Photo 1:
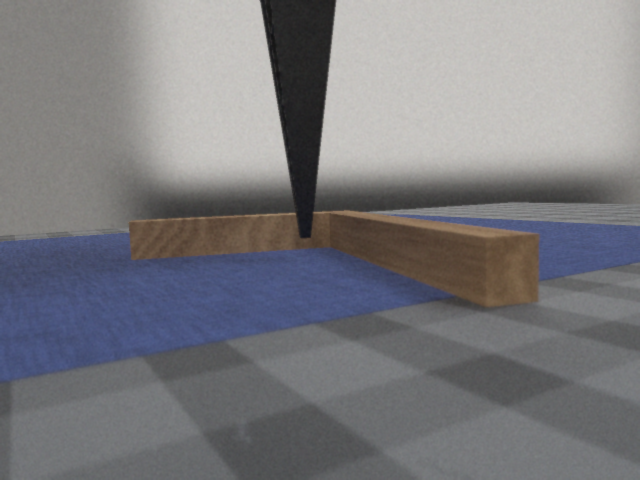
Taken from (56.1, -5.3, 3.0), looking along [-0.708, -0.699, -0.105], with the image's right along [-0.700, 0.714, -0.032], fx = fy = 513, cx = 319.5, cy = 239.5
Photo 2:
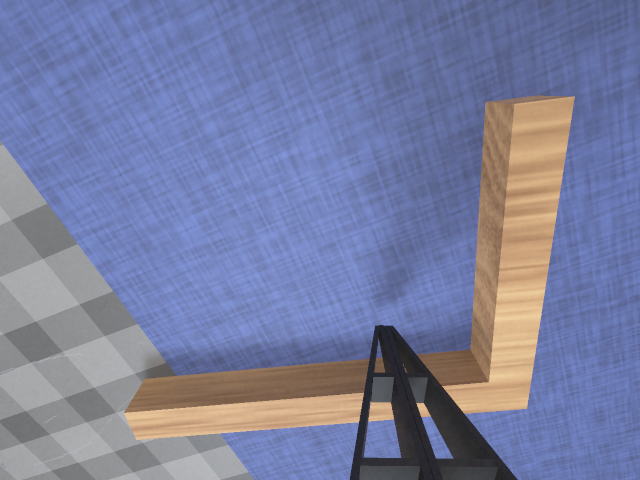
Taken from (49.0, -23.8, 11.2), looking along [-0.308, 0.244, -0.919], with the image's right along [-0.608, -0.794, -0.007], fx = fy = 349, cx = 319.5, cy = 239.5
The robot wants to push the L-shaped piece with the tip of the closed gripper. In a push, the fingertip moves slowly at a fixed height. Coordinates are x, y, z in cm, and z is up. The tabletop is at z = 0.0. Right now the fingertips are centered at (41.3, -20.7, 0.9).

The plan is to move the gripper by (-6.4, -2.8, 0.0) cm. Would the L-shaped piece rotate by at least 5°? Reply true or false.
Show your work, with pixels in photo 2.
The push goes from (383, 330) to (531, 400).
In photo 2, it goes mostly right.
The center of mass is at (386, 345).
The push's line passes above the center of mass.
Pushing right, above the center of mass, turns it clockwise.
Answer: true
